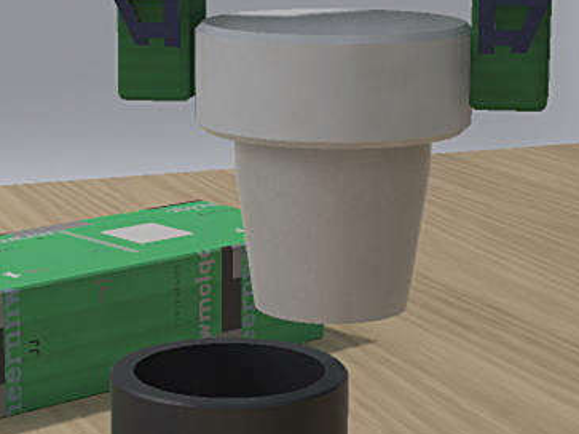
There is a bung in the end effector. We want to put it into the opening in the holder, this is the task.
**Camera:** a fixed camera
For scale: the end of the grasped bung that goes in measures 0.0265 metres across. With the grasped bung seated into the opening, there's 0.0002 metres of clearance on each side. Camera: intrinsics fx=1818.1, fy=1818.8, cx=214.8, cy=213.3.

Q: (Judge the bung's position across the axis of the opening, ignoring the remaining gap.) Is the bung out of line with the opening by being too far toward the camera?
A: Yes
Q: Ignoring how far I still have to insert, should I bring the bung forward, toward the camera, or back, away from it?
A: I should bring it back.
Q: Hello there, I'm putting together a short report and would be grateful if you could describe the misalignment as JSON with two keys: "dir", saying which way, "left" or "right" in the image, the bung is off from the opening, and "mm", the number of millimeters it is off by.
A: {"dir": "right", "mm": 14}
